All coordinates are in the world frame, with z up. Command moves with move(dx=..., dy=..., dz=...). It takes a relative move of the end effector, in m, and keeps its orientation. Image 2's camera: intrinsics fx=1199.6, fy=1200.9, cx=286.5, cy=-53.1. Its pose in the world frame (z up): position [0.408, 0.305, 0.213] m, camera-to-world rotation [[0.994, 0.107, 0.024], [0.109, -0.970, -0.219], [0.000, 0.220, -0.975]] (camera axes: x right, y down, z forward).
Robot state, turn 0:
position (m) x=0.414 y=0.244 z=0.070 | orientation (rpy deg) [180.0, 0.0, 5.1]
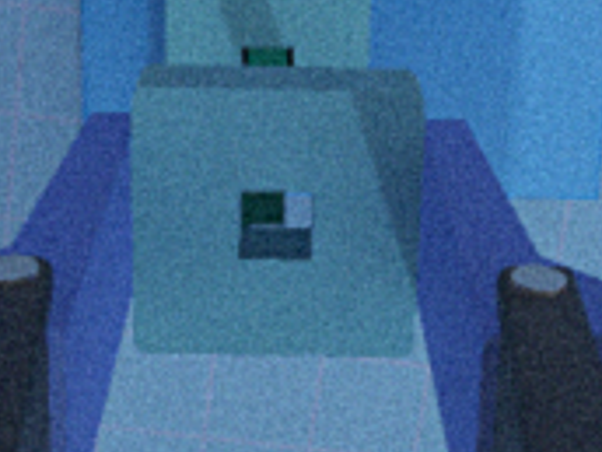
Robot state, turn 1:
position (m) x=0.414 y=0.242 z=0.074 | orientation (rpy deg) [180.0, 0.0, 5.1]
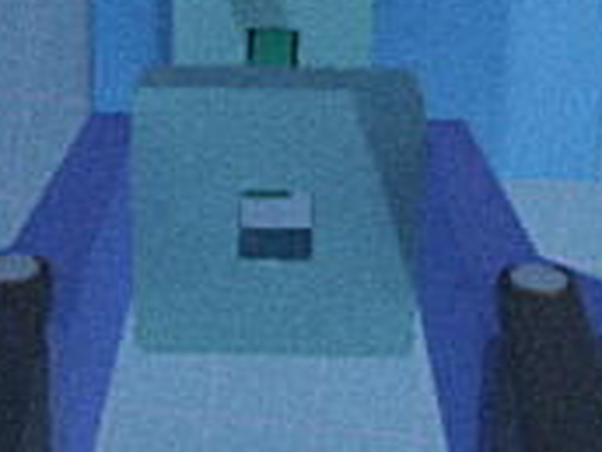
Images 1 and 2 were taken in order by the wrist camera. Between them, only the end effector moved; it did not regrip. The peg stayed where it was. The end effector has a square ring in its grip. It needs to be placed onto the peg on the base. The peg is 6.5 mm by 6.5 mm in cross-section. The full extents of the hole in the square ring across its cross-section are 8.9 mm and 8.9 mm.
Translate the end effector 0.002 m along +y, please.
move(dx=0.000, dy=0.002, dz=0.000)
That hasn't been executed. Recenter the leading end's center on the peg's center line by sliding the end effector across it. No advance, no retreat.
move(dx=-0.001, dy=0.000, dz=0.000)
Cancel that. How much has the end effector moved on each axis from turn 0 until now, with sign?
x=0.000 y=-0.002 z=0.004
